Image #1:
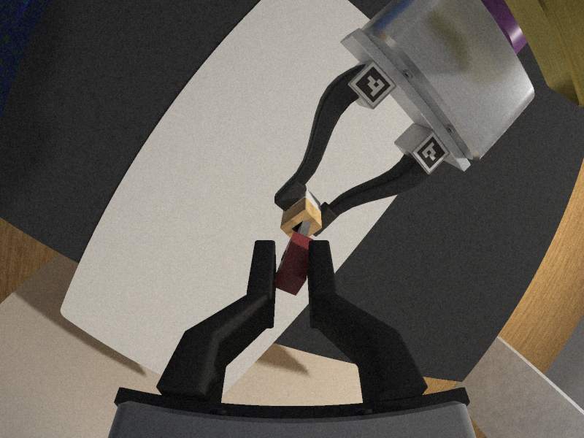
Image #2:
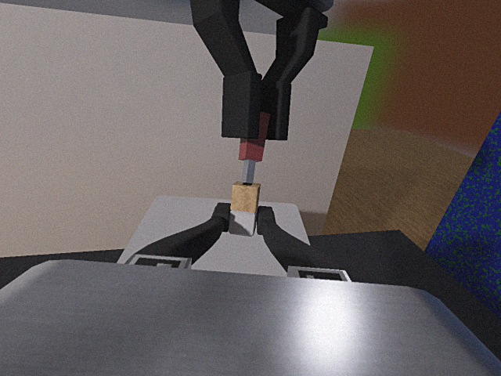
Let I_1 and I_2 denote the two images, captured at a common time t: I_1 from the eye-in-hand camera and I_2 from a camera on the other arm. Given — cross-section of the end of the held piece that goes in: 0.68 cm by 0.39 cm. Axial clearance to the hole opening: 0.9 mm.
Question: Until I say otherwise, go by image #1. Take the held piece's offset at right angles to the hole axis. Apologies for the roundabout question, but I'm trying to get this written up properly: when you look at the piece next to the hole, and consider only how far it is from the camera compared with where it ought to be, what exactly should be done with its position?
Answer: Move it farther from the camera
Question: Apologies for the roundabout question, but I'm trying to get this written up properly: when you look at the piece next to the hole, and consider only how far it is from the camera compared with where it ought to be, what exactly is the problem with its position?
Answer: It's too close to the camera
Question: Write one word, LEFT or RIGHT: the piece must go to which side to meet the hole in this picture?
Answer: LEFT
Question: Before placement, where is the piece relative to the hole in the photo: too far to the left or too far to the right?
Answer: It's too far to the right.
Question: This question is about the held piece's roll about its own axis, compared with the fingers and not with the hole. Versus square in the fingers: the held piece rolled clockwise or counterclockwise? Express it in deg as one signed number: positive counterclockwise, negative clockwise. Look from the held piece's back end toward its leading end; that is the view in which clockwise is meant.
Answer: -20.2
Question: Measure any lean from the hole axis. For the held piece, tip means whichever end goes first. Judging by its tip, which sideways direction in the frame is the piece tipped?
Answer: Right
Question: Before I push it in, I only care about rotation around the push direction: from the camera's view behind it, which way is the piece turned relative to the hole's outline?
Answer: Counterclockwise
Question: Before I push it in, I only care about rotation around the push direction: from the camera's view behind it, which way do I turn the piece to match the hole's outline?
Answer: Clockwise
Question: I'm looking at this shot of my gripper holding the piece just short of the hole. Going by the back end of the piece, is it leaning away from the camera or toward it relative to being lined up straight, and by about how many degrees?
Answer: Away from the camera, 6.8°
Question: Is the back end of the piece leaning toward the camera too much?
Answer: No
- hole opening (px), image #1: (300, 227)
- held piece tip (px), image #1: (304, 226)
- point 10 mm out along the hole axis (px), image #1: (300, 239)
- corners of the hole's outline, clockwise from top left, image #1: (292, 228), (303, 220), (309, 226), (298, 234)
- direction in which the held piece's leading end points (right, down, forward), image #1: [0.21, -0.59, 0.78]
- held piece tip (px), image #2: (246, 183)
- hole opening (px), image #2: (247, 184)
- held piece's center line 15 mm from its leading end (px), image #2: (250, 154)
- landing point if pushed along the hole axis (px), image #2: (246, 184)
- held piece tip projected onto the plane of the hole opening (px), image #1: (304, 225)
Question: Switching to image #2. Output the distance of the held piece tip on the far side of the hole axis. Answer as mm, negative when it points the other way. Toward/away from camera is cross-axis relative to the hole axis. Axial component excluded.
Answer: -2
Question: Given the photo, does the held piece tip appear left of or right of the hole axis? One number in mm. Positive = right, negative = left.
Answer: 0
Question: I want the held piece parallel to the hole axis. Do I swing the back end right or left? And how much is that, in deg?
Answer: 1.9° left
